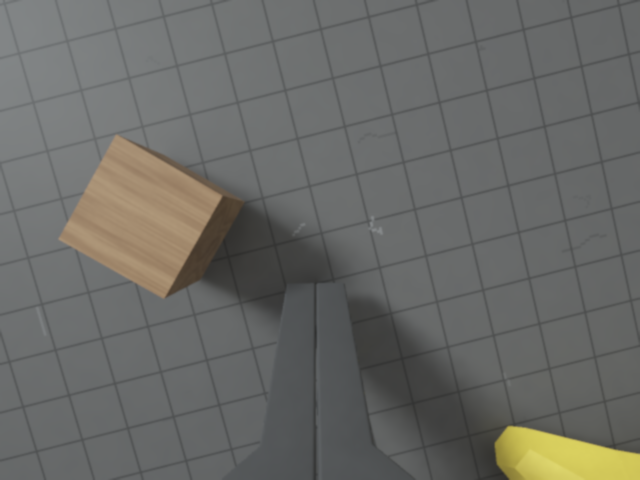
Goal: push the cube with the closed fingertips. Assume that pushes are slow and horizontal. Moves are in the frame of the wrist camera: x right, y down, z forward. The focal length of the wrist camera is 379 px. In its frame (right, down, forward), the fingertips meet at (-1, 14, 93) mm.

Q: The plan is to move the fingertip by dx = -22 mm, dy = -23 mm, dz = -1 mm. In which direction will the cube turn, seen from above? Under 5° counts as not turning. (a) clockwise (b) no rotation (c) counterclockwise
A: c

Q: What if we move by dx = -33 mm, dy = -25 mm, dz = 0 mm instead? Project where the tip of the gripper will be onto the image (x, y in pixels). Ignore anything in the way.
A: (181, 195)

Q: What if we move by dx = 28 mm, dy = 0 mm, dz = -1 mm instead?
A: (433, 299)
